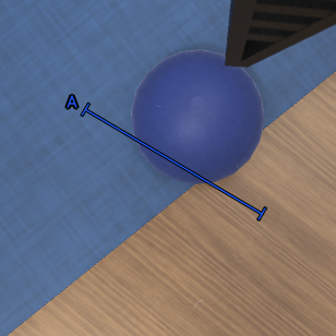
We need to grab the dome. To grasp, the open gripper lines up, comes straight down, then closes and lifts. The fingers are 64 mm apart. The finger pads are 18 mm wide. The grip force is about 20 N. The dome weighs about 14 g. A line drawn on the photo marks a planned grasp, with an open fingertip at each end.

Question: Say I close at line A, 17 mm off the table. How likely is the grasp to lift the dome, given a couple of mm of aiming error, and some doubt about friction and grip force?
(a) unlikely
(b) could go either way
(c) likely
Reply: a
